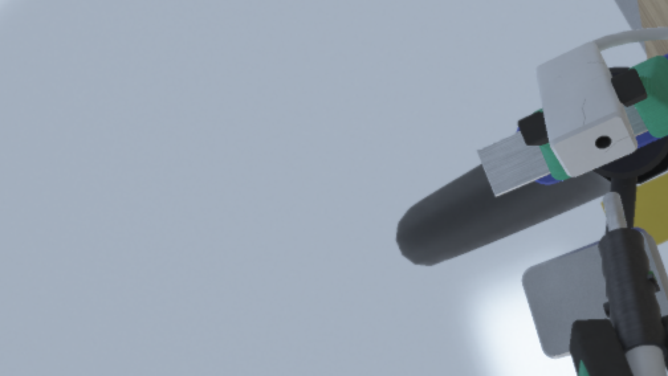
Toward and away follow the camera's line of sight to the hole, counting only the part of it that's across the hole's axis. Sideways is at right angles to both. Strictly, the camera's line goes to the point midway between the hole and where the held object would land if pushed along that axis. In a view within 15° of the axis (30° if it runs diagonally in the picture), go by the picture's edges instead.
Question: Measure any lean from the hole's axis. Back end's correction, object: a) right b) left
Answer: a
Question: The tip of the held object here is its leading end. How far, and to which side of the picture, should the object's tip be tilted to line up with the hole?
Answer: 2.0° to the left
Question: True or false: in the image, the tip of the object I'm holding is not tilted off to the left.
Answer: True
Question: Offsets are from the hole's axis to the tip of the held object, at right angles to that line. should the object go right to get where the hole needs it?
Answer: yes
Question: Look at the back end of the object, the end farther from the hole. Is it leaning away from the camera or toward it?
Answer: Toward it
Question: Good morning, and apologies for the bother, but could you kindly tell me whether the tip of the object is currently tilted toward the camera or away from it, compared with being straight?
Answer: Away
